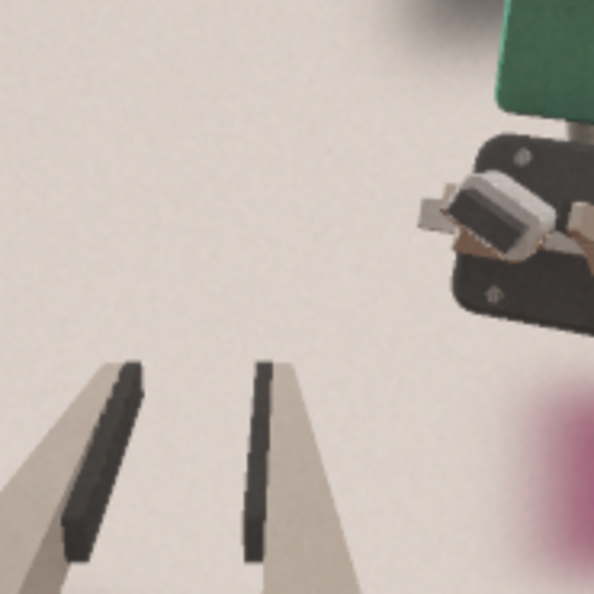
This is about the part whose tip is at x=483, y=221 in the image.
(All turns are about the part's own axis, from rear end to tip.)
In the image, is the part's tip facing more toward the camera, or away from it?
Toward
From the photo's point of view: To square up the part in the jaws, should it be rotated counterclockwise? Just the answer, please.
Yes
